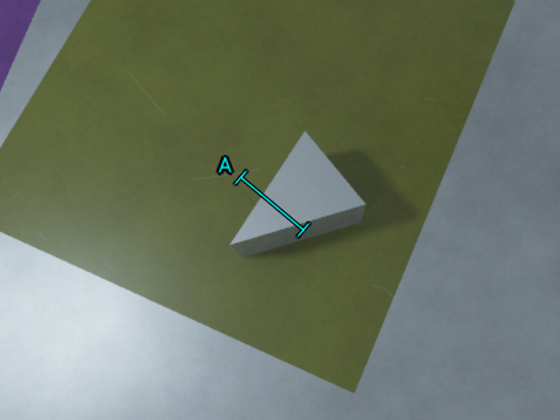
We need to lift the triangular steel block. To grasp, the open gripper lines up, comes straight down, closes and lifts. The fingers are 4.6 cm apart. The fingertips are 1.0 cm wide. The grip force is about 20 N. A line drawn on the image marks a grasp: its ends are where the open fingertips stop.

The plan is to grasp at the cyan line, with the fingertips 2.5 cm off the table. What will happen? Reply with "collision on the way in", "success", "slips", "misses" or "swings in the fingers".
collision on the way in
